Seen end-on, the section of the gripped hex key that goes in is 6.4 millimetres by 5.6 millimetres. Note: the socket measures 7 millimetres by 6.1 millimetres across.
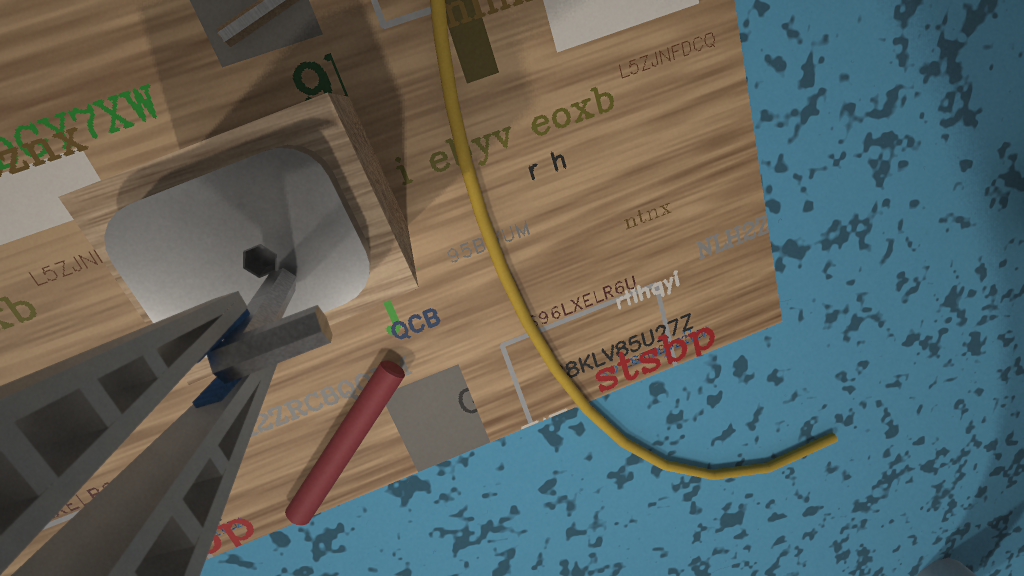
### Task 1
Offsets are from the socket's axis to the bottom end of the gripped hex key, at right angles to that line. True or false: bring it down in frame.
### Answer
False

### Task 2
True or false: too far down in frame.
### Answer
True

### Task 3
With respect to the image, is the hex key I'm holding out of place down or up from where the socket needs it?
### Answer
down

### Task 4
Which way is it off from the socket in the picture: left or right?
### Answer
Right

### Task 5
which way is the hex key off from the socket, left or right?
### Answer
right
